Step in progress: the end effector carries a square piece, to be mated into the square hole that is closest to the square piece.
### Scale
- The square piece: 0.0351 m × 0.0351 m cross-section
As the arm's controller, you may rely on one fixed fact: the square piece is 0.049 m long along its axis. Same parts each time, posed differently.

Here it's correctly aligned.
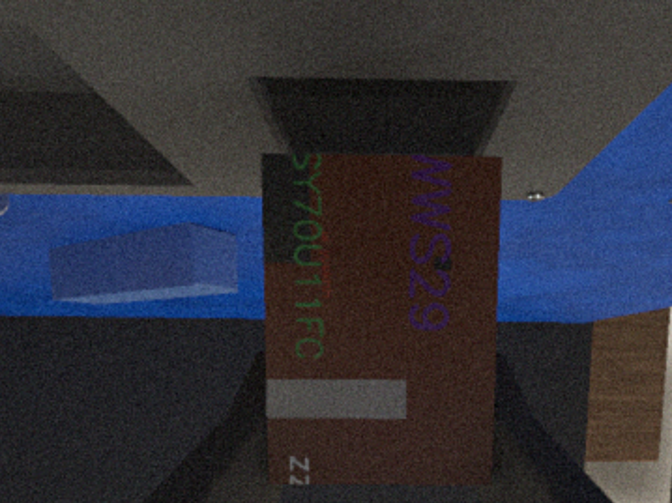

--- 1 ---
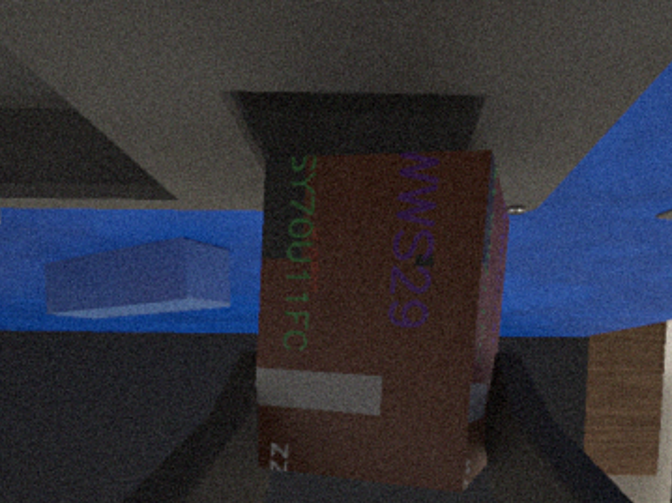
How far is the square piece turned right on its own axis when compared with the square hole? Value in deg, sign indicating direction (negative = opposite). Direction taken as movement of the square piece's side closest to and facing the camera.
-17
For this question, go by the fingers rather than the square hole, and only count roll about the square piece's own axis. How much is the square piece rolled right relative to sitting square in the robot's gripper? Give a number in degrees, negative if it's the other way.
-17
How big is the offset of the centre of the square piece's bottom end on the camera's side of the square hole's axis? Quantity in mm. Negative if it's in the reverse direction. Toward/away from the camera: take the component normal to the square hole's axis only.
0
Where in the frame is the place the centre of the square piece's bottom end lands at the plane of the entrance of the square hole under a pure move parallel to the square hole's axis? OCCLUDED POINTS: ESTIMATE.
(402, 148)

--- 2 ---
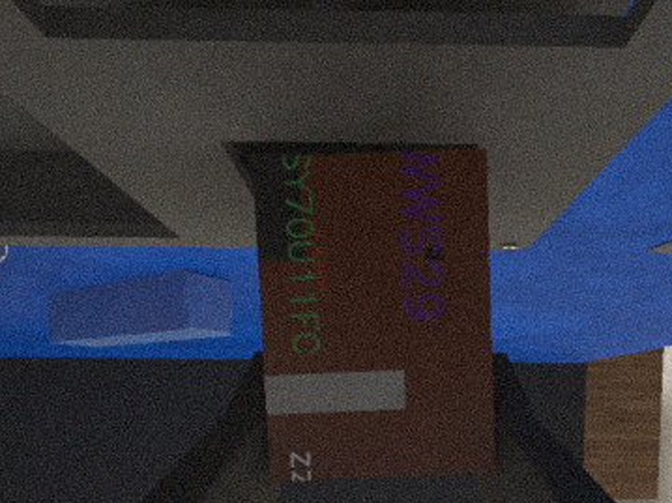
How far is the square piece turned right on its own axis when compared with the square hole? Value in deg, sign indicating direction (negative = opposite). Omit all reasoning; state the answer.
0
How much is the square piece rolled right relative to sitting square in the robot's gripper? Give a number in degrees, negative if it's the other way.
0
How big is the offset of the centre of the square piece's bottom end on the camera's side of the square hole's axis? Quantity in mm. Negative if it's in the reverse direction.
+1
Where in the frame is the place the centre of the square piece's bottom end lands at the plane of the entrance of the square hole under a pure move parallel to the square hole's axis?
(371, 190)

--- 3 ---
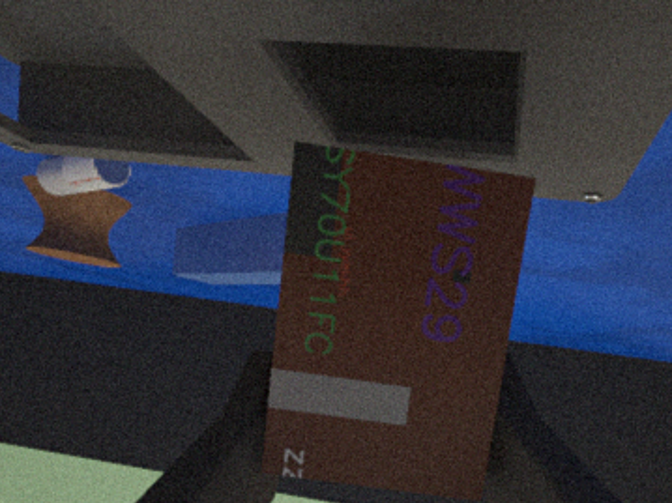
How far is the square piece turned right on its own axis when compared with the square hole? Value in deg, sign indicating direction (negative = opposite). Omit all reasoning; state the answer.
+12
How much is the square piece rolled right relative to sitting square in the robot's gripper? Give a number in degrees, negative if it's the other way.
0
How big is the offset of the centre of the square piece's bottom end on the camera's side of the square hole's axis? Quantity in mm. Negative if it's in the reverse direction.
0
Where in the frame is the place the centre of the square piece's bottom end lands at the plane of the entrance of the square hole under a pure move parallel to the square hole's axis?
(421, 113)

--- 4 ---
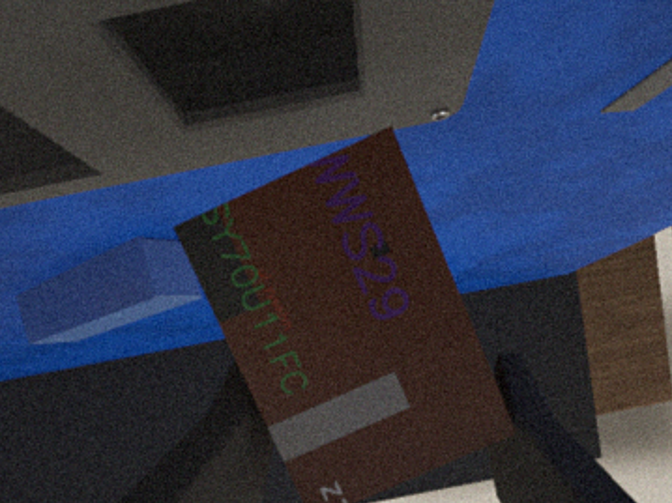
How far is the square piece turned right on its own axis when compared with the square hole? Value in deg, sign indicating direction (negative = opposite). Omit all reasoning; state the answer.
0
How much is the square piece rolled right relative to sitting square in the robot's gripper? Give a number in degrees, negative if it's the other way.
0
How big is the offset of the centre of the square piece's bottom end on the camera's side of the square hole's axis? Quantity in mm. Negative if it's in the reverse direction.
+1
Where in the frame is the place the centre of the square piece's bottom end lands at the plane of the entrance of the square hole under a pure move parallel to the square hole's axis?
(268, 60)

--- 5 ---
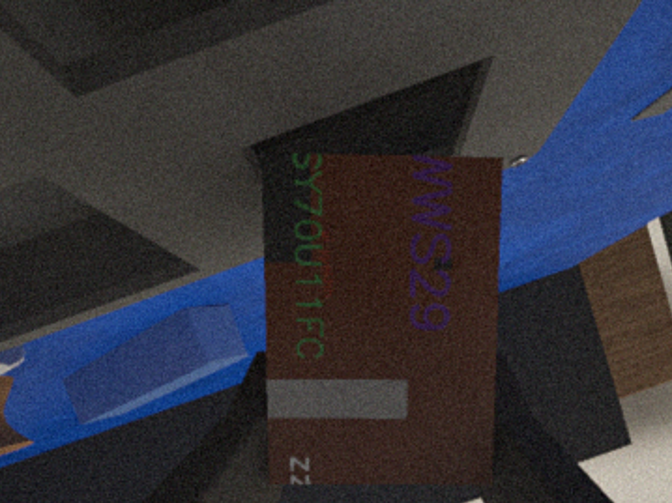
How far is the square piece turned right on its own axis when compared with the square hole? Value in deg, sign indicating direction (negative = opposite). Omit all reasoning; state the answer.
+1
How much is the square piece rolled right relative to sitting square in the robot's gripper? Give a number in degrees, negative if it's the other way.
+1
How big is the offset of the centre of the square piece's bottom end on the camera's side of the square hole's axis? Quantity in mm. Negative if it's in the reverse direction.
0
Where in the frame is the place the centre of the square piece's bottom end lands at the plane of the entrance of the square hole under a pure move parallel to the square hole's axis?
(369, 154)

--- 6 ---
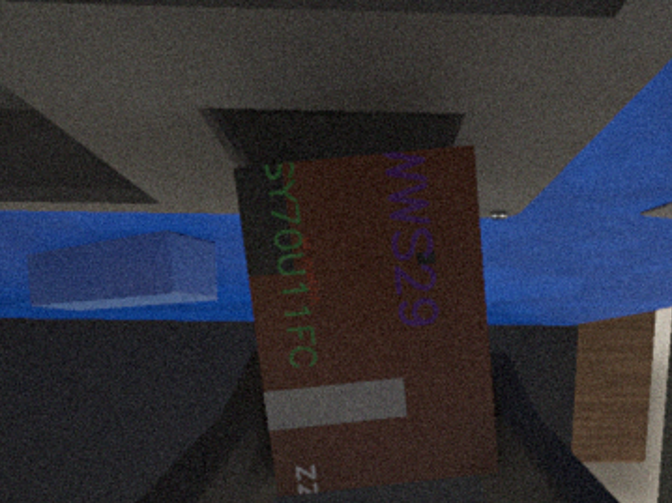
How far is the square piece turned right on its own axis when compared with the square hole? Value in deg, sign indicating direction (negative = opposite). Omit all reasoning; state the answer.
0
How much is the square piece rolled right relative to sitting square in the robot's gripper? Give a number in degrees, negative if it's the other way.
+1
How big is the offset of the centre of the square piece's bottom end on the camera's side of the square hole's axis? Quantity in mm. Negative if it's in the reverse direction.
+1
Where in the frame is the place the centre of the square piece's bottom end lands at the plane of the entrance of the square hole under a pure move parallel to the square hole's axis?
(356, 157)

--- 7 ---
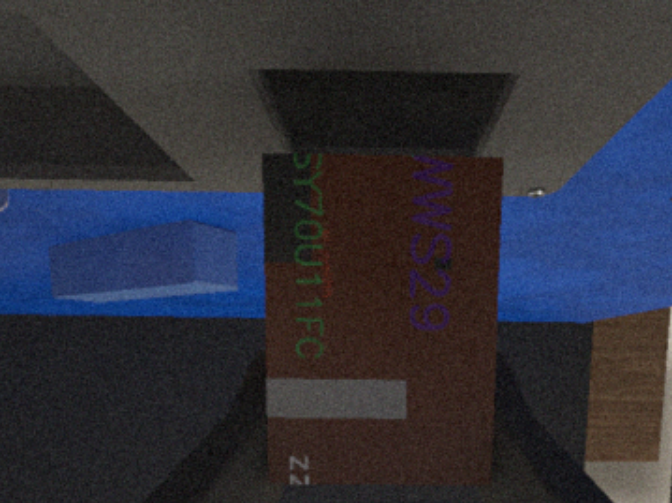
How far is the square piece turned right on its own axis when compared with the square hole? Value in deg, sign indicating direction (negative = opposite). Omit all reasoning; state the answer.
0
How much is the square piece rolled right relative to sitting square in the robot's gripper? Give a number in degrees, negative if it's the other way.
0
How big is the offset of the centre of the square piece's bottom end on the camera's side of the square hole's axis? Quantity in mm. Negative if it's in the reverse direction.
0
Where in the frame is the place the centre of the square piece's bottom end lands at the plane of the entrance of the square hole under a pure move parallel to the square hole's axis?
(383, 128)
